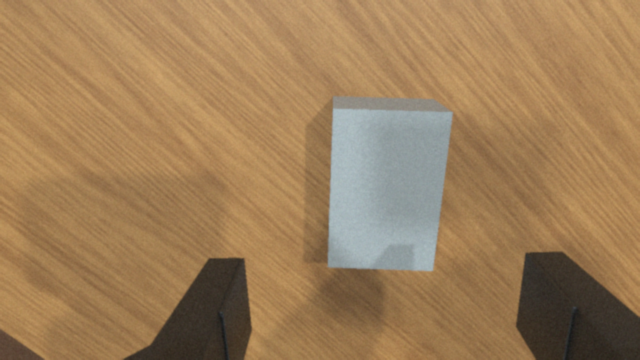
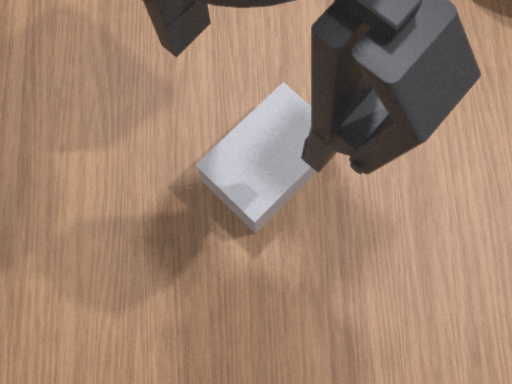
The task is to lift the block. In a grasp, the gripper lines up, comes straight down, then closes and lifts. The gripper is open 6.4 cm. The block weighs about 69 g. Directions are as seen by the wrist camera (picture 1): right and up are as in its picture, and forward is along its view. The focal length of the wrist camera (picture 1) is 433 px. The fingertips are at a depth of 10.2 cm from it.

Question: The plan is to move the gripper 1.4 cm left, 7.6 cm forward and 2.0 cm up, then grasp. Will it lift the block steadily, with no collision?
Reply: No.

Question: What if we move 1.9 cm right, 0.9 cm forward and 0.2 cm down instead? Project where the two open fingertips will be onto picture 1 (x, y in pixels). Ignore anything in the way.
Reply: [325, 293] and [577, 289]

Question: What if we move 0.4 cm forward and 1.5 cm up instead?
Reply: [251, 229] and [512, 224]

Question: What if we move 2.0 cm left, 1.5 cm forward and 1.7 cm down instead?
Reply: [185, 340] and [420, 338]
